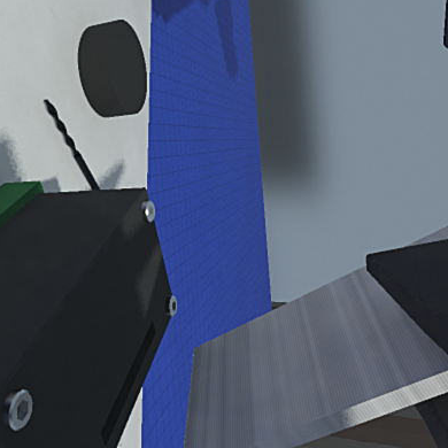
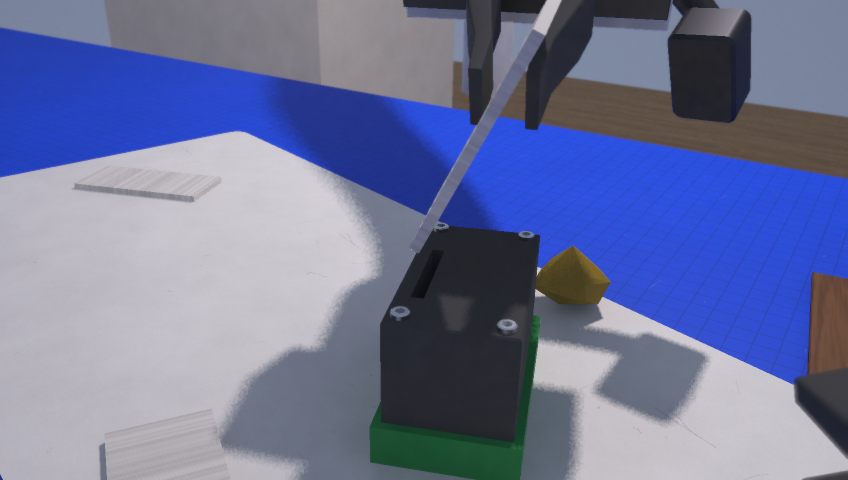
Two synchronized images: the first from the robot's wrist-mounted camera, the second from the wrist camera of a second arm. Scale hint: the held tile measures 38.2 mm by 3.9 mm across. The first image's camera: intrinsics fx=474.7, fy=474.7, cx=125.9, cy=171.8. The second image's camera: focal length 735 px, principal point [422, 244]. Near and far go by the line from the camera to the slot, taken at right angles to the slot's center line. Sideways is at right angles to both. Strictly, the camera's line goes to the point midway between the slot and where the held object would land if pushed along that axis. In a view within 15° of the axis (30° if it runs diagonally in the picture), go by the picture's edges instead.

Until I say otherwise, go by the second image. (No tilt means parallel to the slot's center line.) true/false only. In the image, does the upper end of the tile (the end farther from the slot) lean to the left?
false
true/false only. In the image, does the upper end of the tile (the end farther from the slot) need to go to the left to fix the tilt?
true
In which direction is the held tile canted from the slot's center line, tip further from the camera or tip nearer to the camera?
further
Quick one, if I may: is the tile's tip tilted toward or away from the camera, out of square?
Away
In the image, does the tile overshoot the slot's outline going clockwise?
Yes.
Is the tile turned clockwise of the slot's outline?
Yes.
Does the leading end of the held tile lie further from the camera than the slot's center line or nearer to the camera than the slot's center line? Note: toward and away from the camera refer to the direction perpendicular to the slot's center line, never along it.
further
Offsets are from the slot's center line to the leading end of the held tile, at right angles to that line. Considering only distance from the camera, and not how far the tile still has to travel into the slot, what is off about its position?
It is too far from the camera
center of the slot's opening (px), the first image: [131, 375]
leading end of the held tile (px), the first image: [192, 406]
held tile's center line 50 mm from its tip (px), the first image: [389, 321]
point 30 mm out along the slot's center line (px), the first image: [243, 390]
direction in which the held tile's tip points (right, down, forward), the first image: [-0.77, 0.53, 0.35]
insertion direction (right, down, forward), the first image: [-0.90, 0.06, 0.42]
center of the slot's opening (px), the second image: [428, 272]
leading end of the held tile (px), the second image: [429, 221]
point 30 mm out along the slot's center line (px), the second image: [429, 197]
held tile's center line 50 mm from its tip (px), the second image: [490, 114]
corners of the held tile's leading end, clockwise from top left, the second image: [438, 191], [447, 196], [418, 253], [408, 248]
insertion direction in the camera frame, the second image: [-0.01, 0.90, 0.43]
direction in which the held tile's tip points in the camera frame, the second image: [-0.39, 0.67, 0.63]
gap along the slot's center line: 18 mm
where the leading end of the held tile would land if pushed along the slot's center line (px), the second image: [428, 265]
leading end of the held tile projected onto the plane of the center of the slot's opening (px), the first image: [125, 396]
